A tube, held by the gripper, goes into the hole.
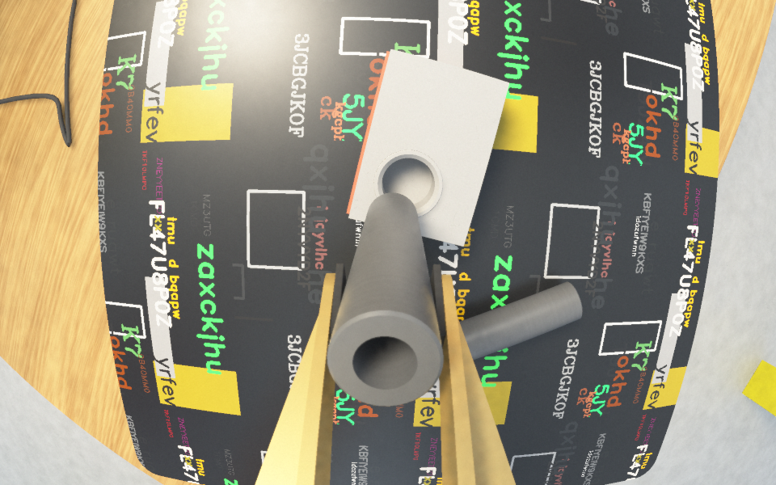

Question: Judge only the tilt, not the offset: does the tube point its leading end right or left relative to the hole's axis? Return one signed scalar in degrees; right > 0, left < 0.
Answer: 1.0
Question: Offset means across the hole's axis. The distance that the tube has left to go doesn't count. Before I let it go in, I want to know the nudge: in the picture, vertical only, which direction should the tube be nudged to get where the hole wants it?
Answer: Up
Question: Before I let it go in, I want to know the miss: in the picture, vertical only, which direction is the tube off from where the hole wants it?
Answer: Down
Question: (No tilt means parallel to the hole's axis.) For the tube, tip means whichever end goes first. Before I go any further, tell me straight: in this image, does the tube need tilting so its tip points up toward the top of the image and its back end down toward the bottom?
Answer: No
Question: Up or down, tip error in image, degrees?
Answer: Up 2.3°
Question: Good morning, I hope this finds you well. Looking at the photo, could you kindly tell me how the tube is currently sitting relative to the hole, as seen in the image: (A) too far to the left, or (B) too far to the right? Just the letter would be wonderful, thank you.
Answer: A
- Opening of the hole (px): [408, 184]
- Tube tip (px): [392, 217]
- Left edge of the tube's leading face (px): [367, 217]
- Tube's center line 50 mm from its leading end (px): [390, 251]
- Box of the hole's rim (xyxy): [381, 158, 435, 211]
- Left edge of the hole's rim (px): [381, 184]
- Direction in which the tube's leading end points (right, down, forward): [0.02, -0.30, 0.95]
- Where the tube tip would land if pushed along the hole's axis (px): [392, 212]
